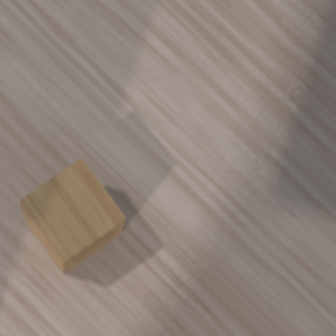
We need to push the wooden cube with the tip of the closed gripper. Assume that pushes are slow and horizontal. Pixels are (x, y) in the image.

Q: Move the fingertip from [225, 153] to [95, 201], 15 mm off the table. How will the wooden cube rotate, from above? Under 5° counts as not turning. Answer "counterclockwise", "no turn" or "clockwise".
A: no turn
